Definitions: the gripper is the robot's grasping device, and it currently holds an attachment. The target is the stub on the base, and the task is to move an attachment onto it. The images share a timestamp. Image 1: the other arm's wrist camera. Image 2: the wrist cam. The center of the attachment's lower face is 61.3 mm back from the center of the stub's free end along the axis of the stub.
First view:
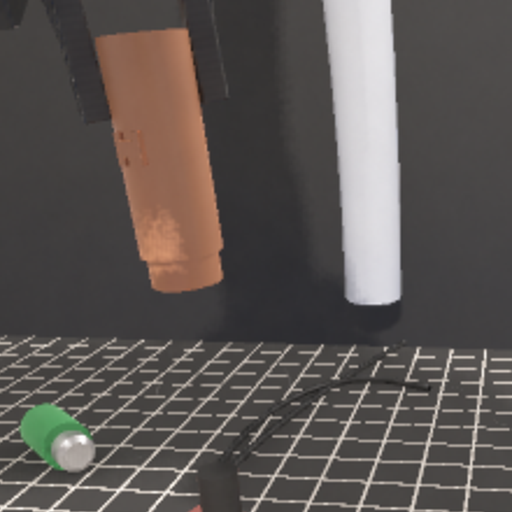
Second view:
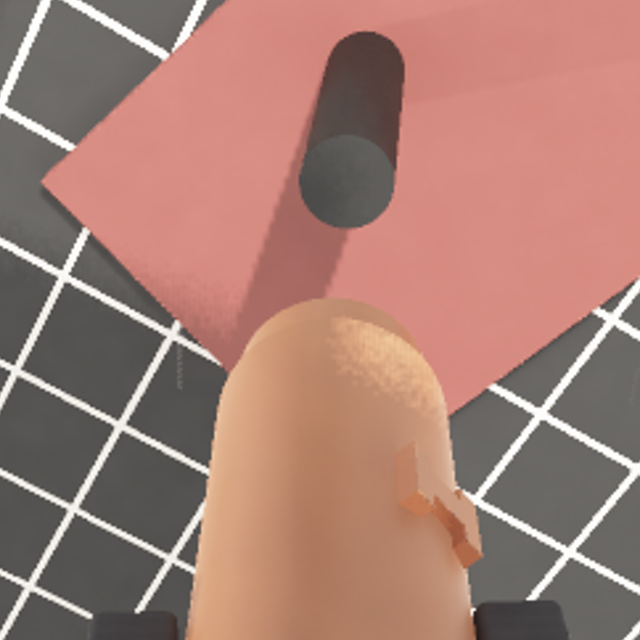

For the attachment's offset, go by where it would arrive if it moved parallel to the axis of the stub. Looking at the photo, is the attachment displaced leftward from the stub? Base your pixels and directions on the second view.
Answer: No
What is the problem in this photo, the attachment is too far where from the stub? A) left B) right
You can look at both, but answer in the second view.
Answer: B
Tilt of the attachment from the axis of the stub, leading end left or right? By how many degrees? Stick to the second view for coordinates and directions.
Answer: Left, 3°
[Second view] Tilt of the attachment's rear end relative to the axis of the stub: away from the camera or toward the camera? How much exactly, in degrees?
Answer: Toward, 1°
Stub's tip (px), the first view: (217,470)
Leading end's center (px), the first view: (187,282)
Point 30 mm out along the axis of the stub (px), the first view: (206,383)
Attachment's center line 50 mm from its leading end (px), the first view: (152,94)
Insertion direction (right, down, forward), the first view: [0.03, 0.91, 0.42]
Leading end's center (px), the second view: (332,385)
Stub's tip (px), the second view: (346,182)
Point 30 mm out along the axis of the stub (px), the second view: (332,266)
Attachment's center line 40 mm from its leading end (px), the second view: (330,595)
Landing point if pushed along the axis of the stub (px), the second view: (360,187)
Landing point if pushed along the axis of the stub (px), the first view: (210,470)
